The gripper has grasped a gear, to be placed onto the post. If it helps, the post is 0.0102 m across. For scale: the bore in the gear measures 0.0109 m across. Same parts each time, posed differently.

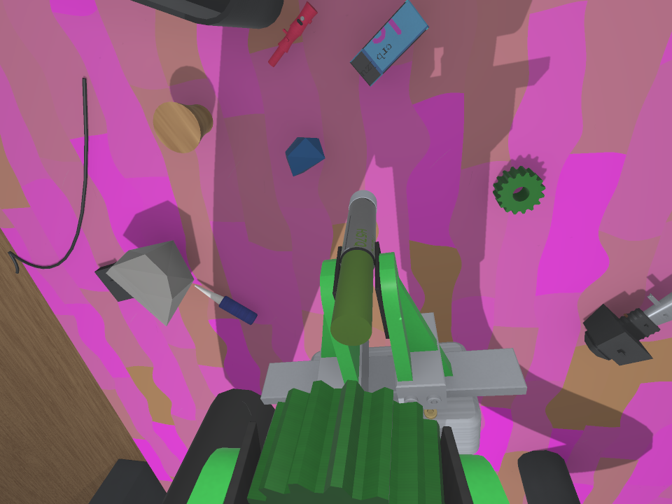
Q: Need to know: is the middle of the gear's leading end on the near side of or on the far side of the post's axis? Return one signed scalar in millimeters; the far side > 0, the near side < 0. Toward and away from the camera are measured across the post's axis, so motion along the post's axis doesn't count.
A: +1.5
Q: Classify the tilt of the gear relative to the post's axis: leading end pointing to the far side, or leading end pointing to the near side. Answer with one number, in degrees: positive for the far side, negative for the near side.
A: -5.5
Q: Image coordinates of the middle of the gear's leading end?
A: [355, 430]
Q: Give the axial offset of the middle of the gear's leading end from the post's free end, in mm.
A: 24.5

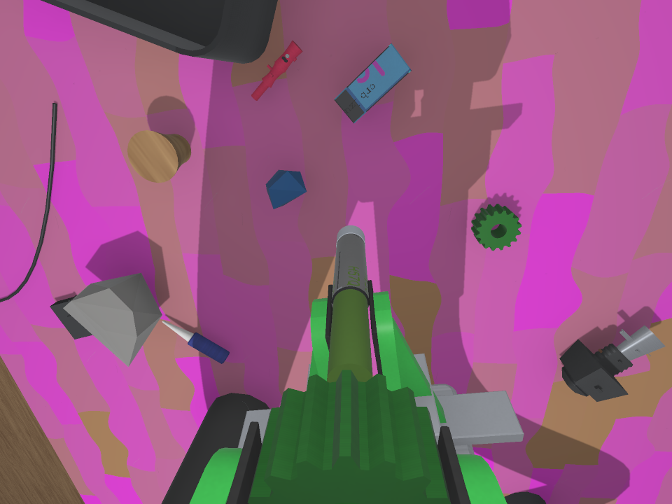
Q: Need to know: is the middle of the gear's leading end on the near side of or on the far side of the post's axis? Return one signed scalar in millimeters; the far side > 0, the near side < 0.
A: 0.0
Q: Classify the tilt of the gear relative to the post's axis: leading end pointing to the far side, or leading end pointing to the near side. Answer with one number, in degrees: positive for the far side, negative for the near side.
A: 0.0
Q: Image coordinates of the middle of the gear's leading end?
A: [349, 432]
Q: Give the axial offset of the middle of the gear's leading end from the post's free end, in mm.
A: 12.6

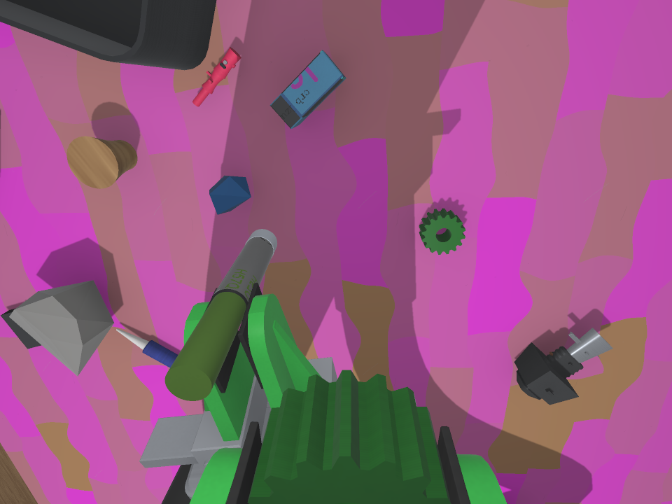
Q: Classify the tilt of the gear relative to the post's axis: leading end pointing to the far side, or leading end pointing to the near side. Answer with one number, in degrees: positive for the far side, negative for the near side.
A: -1.4
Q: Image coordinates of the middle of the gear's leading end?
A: [349, 432]
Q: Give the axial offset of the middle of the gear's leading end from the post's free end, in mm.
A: 11.2

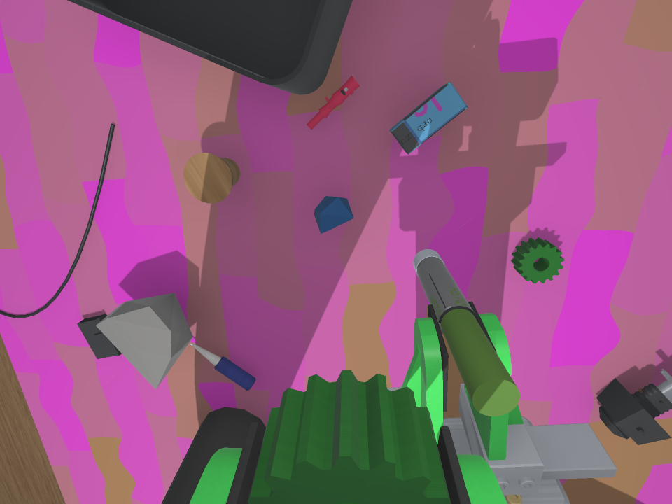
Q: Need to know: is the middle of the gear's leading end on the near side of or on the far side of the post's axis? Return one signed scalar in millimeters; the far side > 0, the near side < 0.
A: -10.4
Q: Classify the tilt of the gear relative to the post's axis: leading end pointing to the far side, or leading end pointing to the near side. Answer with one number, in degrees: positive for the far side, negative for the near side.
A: -5.1
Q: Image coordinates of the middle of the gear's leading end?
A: [349, 432]
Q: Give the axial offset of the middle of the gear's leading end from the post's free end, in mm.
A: 12.1

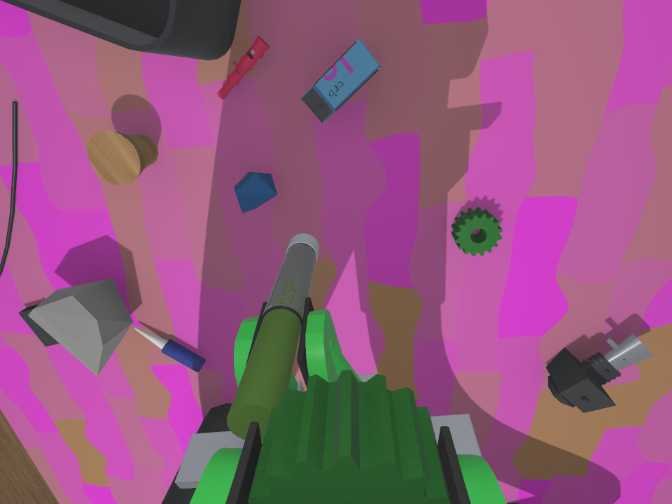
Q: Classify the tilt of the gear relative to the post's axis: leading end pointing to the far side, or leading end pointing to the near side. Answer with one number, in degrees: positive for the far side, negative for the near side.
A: 0.0
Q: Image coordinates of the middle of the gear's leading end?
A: [349, 432]
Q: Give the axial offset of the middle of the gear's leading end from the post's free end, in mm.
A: 0.2

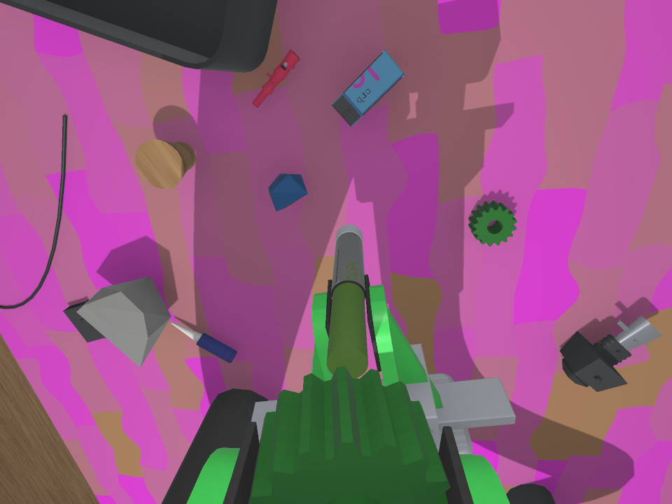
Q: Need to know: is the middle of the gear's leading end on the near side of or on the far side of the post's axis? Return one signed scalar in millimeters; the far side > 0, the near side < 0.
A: -2.2
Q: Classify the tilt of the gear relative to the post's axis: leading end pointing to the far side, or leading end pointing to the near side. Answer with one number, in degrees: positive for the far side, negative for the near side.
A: +4.8
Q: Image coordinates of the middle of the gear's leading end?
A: [344, 433]
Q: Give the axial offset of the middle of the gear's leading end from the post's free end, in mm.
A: 20.9

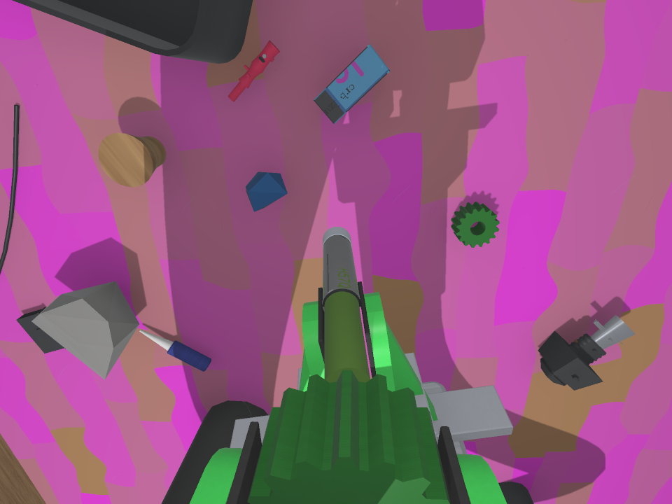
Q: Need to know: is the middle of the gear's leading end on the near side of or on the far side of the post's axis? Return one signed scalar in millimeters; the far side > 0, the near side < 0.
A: 0.0
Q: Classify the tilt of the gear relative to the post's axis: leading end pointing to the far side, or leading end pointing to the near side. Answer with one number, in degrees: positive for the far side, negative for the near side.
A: -0.1
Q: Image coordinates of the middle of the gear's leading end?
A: [350, 432]
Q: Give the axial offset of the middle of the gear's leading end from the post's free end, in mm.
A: 11.3

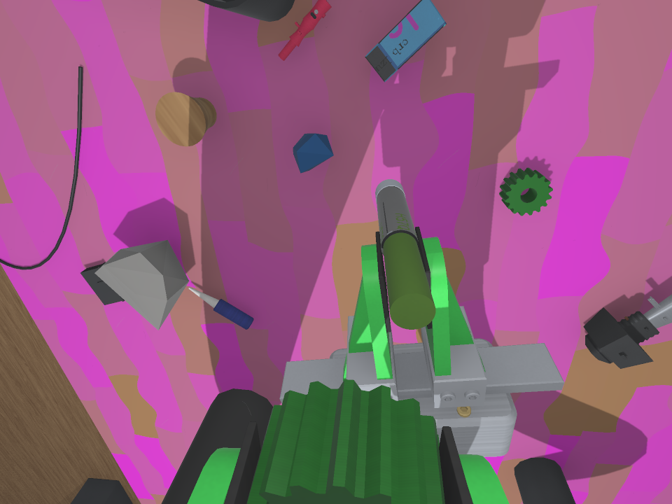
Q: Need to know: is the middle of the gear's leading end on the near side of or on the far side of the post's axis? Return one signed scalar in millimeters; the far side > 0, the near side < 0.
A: +9.2
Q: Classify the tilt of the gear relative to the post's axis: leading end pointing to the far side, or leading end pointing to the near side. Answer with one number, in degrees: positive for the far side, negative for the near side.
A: -6.5
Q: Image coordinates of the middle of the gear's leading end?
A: [352, 430]
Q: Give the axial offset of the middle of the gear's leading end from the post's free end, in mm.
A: 22.1
